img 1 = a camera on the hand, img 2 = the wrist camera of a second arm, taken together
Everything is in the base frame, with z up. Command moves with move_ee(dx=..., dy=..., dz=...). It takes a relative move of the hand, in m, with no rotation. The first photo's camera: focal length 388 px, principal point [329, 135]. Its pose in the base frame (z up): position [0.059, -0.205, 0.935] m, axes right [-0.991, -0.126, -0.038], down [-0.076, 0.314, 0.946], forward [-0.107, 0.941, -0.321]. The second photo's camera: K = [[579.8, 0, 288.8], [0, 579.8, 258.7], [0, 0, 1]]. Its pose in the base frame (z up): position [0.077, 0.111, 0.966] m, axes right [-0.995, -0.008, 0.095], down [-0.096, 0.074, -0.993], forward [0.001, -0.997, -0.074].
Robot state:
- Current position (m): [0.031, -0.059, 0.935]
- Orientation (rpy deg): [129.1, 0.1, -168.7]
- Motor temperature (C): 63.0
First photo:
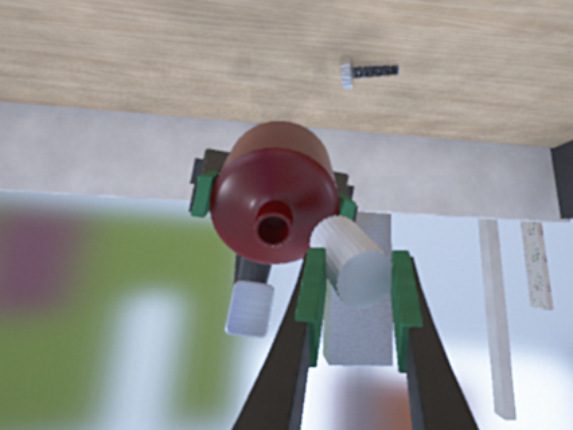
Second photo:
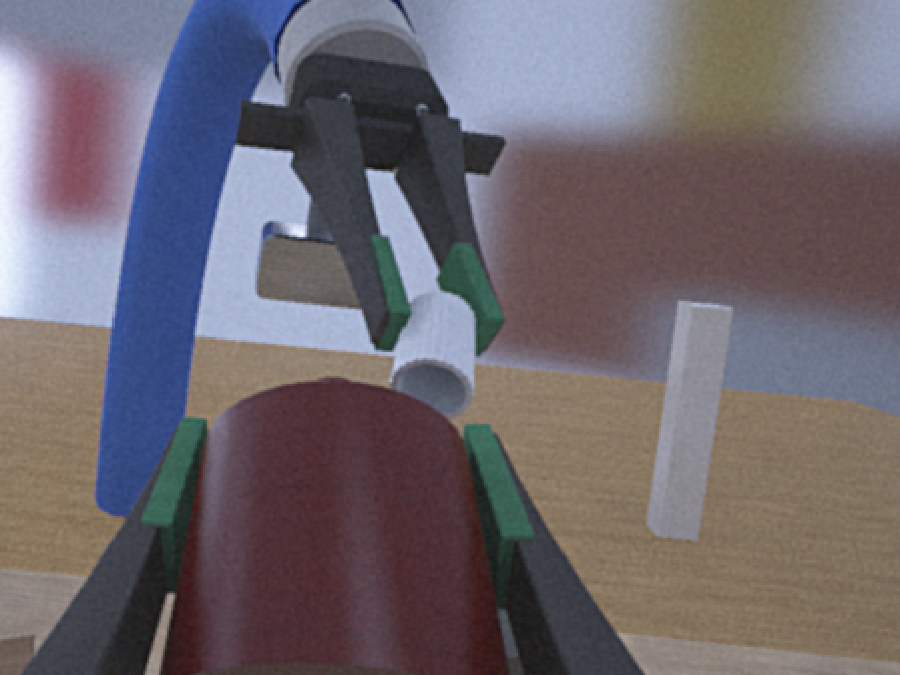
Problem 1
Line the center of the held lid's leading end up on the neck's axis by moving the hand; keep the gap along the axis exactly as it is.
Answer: move_ee(dx=0.026, dy=0.000, dz=0.000)
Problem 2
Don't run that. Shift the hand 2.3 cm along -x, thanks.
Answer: move_ee(dx=-0.023, dy=0.000, dz=0.000)
